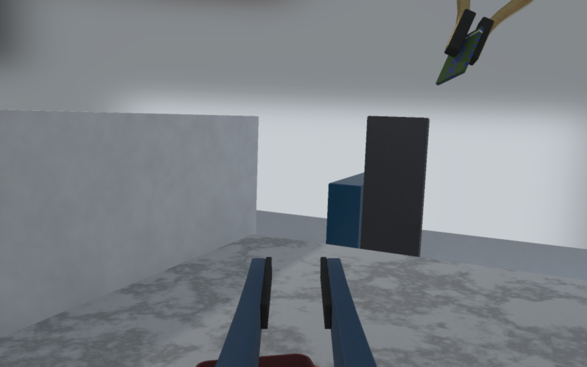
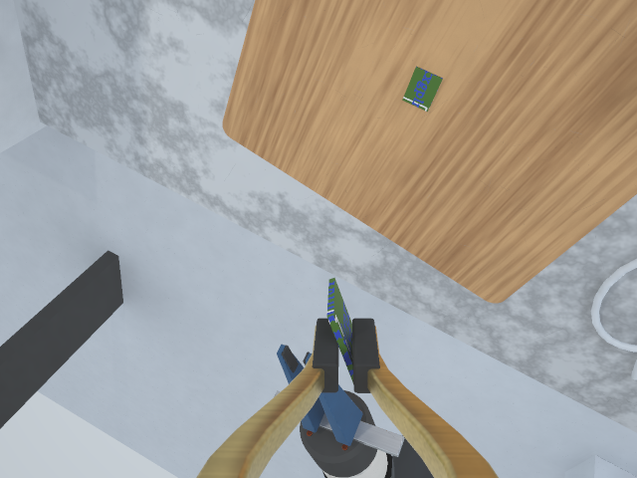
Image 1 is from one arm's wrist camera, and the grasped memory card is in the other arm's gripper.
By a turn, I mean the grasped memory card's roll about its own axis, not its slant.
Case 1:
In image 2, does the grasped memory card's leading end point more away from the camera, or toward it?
Away
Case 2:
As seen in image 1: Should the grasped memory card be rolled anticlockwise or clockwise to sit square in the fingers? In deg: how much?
Anticlockwise, 19°
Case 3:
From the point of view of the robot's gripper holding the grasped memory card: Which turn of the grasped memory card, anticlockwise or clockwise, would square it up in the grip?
Clockwise
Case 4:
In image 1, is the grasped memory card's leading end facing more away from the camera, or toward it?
Toward
